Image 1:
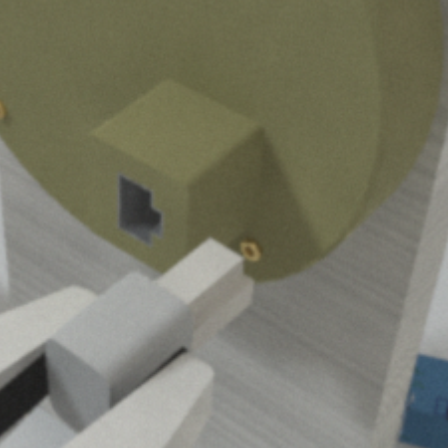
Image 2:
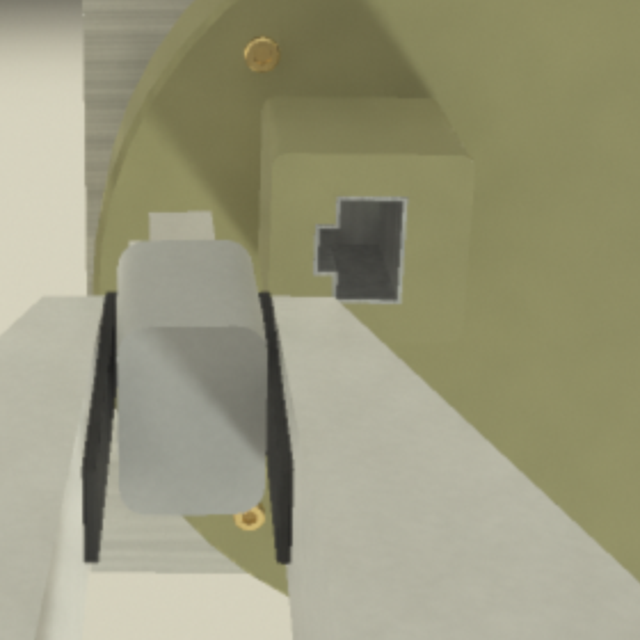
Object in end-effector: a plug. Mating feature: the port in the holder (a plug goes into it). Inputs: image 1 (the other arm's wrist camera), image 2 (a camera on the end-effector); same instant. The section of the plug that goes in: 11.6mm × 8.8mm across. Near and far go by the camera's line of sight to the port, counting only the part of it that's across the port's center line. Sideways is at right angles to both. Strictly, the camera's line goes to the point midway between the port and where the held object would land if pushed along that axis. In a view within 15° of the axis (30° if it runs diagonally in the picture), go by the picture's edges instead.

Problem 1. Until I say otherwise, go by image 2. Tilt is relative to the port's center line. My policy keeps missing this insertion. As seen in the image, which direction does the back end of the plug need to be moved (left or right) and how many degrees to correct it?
Left, 2.3 degrees
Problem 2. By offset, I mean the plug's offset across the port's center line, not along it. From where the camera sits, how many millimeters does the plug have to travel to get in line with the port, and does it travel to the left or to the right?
20 mm, to the right
